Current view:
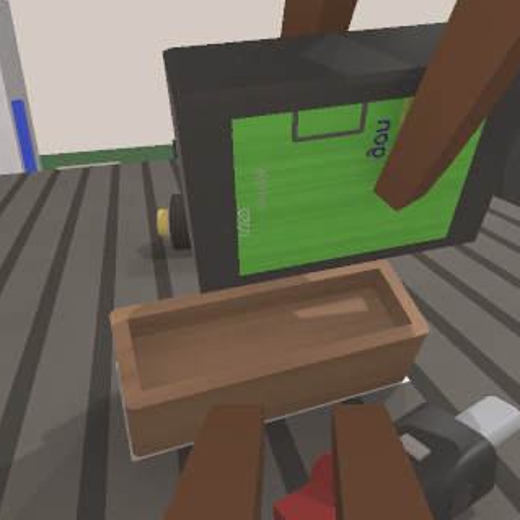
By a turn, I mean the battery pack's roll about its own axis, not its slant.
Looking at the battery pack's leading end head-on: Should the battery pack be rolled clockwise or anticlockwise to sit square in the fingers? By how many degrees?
clockwise, 26.0 deg

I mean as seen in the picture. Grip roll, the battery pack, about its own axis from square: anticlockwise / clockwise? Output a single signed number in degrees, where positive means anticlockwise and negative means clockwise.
-26.0
